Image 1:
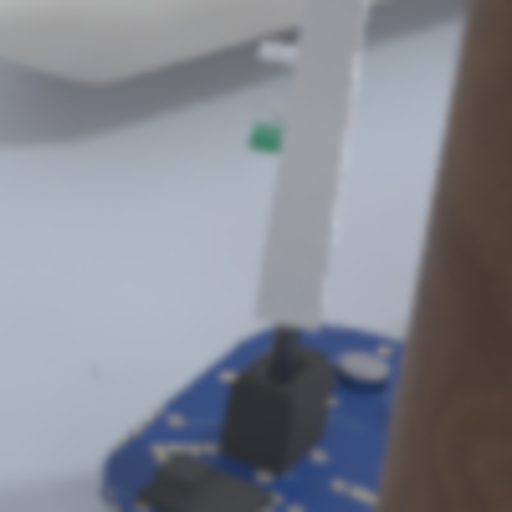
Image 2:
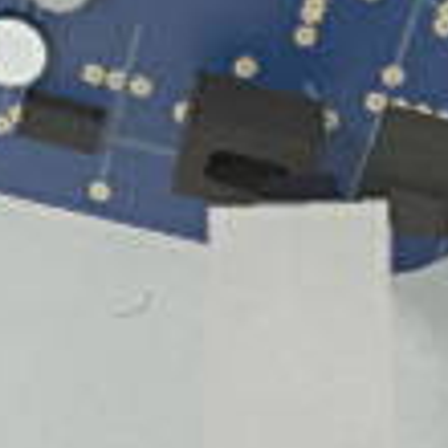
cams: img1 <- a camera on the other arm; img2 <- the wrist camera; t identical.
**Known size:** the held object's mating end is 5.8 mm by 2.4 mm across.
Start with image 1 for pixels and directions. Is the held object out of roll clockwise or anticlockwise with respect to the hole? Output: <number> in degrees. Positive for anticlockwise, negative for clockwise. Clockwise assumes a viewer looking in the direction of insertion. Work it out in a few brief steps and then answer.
Across its tip, its midline runs from (268, 365) to (294, 370)
Matched to the hole, that would run from (269, 363) to (293, 372)
So it's rolled about 18° anticlockwise
So: 18
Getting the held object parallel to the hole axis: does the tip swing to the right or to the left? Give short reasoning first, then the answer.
Tip at (281, 368)
30 mm back along its center line: (327, 62)
If it were straight, that would be at (338, 64)
The difference has a component of 11.5 px to the left
At about 11.48 px/mm, that's 11.5 / 11.48 = 1.0 mm
Its rear end leans asin(1.0 / 30) = 2° that way, so its tip points to the right
So: Left
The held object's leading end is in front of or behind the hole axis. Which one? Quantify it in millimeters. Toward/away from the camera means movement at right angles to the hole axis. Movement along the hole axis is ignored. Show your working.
Image 1: tip at (281, 368), hole at (285, 368)
Image 2: tip at (300, 188), hole at (247, 174)
Let g be the gap along the axis, d the offset away from image 1's camera, and s the offset to the right in image 1
s ≈ -0.3 mm
In image 1 it looks 0.0 mm out along the axis: 0.9 g + 0.44 d = 0.0
In image 2 it looks 3.8 mm across the axis (right is positive): -0.99 d - 0.13 s = 3.8
Solving: g = 1.9 mm, d = -3.8 mm
So: In front, 3.8 mm
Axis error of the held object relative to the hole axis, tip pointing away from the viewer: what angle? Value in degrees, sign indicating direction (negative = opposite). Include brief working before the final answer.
Tip at (281, 368)
30 mm back along its center line: (327, 62)
If it were straight, that would be at (338, 64)
The difference has a component of 0.4 px away from the viewer
At about 4.01 px/mm, that's 0.4 / 4.01 = 0.1 mm
Its rear end leans asin(0.1 / 30) = 0° that way
So: 0
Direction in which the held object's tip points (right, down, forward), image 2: [0.00, -0.64, 0.77]
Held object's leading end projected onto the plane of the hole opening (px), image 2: (300, 175)
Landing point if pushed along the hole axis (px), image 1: (278, 386)
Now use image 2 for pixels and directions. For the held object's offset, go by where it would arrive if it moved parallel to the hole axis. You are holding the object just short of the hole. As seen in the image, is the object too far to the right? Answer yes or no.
Yes
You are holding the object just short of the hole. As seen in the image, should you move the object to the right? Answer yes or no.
No
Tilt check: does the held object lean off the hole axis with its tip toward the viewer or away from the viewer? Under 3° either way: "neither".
neither
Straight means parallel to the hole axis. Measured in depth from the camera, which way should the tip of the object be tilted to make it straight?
Away from the camera
